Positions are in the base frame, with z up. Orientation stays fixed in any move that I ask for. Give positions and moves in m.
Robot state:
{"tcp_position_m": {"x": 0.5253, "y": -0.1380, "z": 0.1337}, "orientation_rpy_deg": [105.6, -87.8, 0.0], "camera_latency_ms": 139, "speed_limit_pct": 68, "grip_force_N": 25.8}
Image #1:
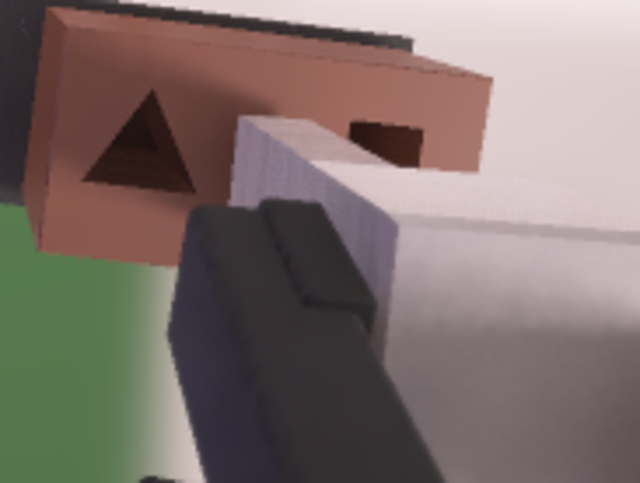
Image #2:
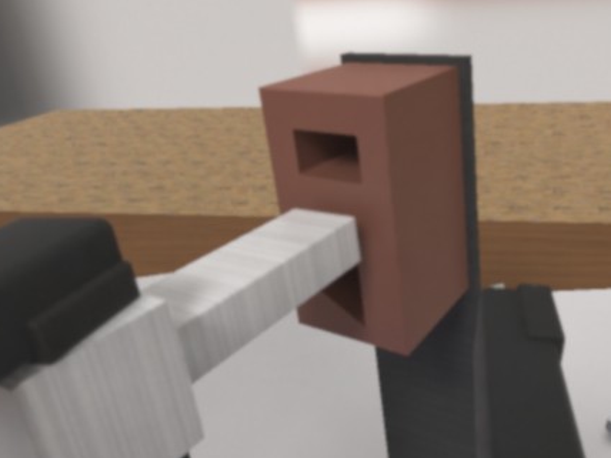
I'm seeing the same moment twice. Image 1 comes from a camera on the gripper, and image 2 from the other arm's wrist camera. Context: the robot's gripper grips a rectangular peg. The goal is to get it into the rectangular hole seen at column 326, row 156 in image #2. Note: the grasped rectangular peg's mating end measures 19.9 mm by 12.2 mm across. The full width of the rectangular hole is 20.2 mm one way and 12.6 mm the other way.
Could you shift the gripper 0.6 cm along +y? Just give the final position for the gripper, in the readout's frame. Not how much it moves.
{"x": 0.5253, "y": -0.1320, "z": 0.1337}
